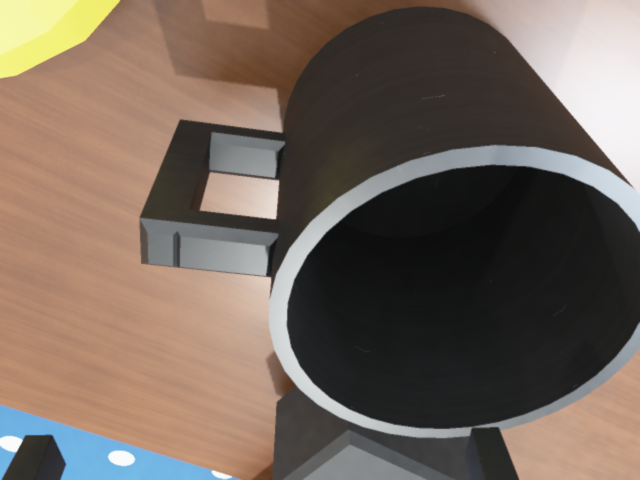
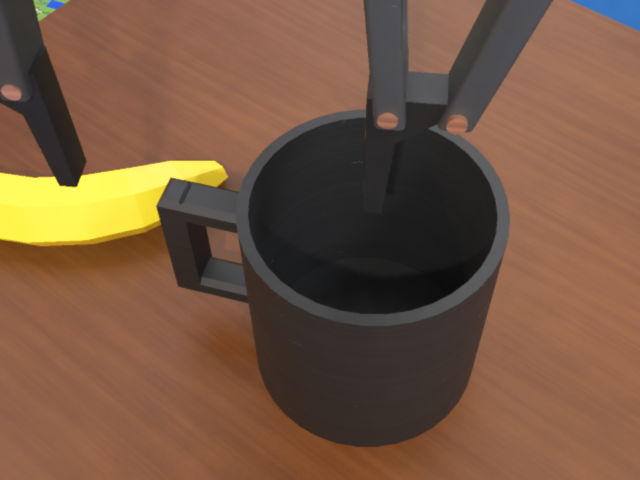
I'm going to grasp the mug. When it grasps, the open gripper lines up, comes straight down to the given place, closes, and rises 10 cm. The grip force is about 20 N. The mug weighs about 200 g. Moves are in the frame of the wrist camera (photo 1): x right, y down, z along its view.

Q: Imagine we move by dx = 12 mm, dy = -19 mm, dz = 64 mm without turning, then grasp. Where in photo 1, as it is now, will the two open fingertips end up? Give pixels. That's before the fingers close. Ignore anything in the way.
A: (198, 307) and (454, 303)

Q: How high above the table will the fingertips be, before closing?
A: 37 mm

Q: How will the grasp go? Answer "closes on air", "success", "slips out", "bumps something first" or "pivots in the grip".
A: bumps something first

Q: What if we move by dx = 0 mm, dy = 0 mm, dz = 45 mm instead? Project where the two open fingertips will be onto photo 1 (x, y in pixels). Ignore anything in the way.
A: (137, 387) and (423, 382)
